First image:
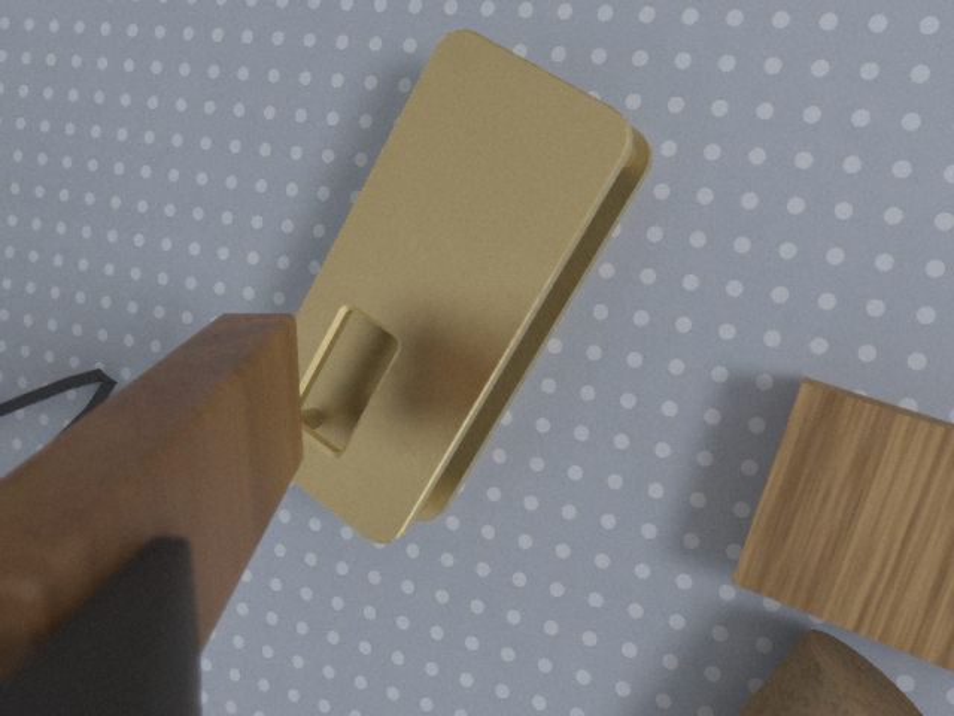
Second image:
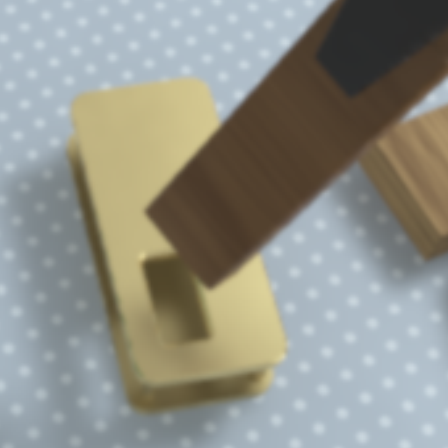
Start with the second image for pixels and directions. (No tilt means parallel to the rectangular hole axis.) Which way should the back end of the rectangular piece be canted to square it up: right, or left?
It should be canted left.

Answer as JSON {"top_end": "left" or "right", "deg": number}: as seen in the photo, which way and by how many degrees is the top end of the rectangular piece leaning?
{"top_end": "right", "deg": 20}

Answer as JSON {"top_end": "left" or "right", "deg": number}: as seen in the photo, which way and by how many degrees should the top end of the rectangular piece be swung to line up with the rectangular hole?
{"top_end": "left", "deg": 20}

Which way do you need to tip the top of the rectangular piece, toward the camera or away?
toward

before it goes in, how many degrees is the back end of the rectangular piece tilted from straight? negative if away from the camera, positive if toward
-12°

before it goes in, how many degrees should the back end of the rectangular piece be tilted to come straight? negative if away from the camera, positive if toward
+12°

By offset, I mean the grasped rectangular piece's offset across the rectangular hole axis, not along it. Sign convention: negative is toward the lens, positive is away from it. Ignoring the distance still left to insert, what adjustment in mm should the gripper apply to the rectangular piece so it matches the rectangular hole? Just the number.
-1

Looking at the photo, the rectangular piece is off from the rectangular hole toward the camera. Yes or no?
No

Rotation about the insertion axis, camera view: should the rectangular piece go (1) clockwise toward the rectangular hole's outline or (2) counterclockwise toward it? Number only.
1

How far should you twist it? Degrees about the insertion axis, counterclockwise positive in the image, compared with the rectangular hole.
-30

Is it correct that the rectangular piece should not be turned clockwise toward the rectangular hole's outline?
No
